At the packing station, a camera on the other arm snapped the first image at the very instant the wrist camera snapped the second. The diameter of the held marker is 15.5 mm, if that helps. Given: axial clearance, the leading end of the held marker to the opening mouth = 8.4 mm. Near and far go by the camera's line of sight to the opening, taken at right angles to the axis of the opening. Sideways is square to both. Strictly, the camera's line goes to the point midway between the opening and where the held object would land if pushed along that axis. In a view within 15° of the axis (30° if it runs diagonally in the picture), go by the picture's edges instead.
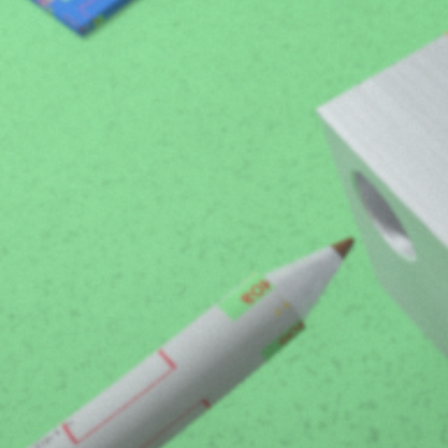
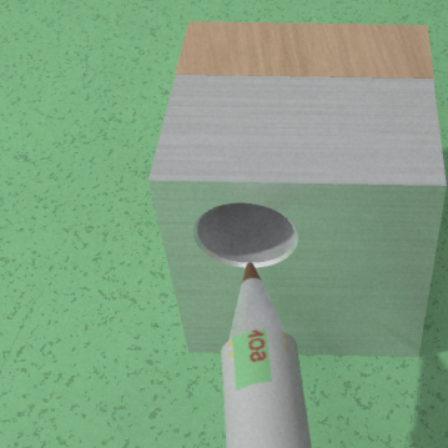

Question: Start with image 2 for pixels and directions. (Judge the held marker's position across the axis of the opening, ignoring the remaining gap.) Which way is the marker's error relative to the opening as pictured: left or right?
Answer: Right
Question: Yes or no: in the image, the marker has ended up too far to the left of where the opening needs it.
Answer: No
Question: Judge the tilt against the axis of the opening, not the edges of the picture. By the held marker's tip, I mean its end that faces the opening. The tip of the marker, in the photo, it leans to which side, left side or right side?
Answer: left
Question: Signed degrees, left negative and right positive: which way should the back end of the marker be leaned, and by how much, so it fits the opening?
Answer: -10.4°
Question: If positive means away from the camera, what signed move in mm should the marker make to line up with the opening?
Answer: +1.2 mm
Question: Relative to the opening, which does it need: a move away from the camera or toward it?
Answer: away
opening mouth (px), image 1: (381, 216)
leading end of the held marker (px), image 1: (353, 238)
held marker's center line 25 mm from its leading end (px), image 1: (265, 313)
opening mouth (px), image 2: (245, 236)
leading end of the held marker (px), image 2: (249, 264)
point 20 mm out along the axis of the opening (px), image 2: (236, 312)
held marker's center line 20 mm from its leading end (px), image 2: (258, 345)
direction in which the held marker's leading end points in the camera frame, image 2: [-0.16, -0.67, 0.73]
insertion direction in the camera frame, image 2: [0.02, -0.68, 0.74]
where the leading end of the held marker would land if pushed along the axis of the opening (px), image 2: (253, 234)
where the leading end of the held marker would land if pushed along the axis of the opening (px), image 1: (385, 218)
